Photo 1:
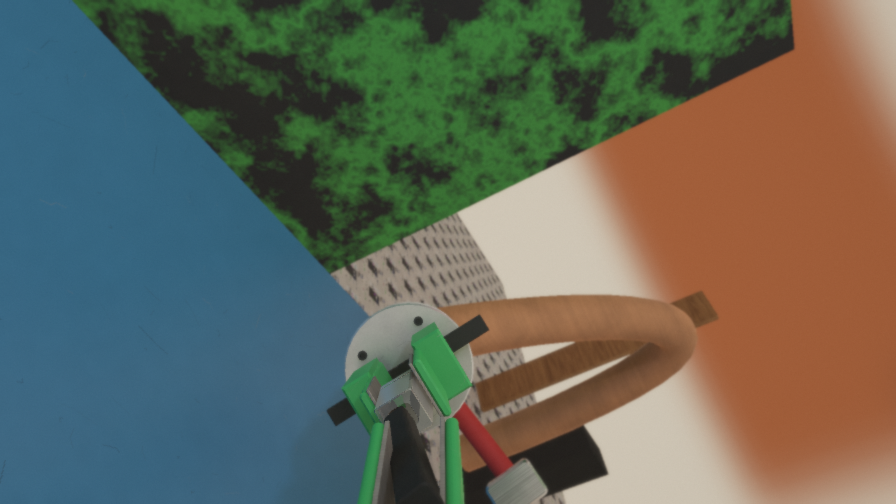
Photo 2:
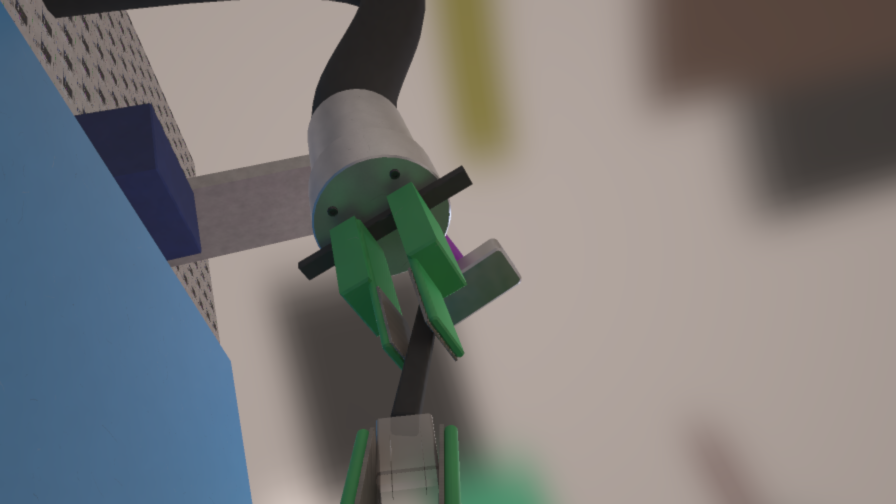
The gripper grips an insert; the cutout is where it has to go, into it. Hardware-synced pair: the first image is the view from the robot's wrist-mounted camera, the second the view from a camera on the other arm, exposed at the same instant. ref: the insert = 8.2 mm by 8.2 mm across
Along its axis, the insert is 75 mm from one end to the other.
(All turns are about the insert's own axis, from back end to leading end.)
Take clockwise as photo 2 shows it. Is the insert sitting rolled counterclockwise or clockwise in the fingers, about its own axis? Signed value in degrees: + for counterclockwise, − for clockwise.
-32
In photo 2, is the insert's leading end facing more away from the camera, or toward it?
toward
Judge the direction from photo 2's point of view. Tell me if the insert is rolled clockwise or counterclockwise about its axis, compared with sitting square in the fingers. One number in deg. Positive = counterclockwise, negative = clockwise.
-32
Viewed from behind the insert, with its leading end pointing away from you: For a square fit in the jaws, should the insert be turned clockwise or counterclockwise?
clockwise
